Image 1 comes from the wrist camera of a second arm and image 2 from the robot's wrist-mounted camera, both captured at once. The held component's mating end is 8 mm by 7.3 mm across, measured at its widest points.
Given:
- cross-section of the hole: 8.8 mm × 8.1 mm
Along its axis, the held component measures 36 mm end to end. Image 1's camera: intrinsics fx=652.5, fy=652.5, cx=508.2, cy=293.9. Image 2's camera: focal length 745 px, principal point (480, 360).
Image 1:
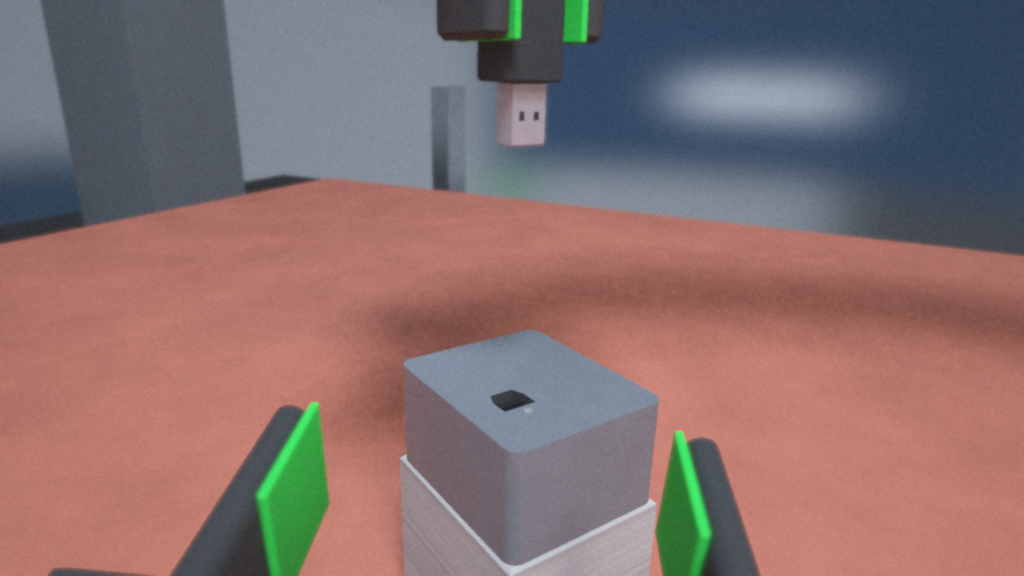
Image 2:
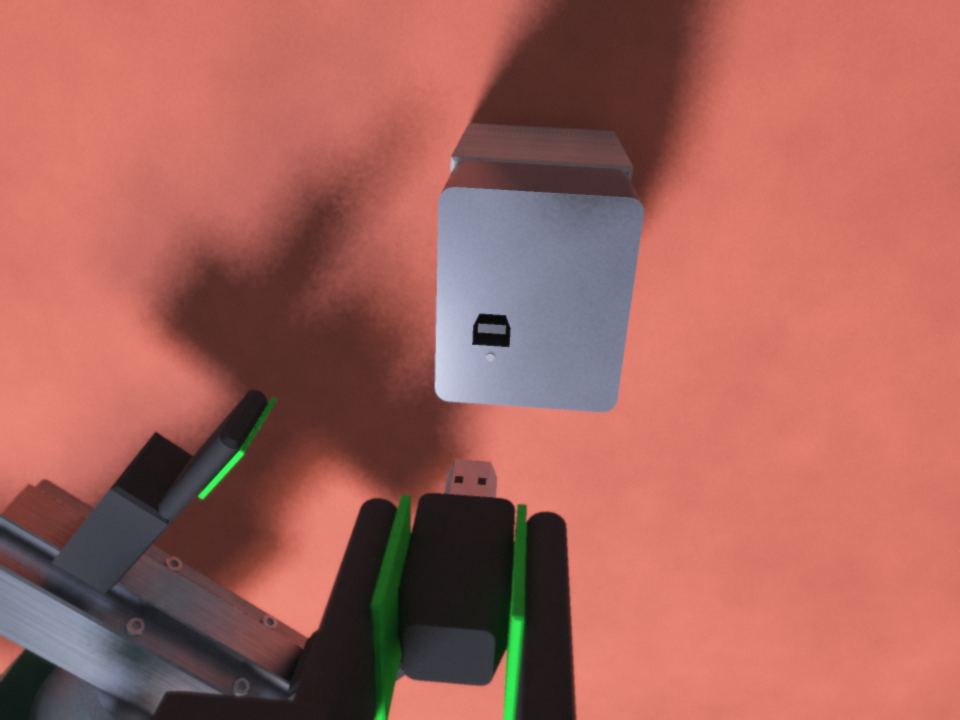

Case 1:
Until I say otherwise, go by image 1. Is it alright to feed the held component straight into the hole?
Yes. It's lined up and straight, so slide it straight in.
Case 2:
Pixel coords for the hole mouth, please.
(510, 399)
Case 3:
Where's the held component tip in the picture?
(517, 143)
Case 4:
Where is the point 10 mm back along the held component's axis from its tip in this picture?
(518, 92)
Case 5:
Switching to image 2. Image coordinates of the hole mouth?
(491, 330)
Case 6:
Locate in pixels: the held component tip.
(472, 478)
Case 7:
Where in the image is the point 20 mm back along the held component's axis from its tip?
(461, 563)
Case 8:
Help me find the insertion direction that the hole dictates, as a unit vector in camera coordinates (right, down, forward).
[0.07, -0.44, 0.89]
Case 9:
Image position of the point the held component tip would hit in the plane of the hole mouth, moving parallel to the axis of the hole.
(492, 330)
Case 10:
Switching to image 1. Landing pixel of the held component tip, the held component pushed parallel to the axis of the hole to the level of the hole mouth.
(511, 399)
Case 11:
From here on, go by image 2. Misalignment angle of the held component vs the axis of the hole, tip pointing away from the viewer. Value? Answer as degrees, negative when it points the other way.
0
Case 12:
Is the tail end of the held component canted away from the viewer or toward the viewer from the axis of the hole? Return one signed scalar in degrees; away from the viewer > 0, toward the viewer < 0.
0
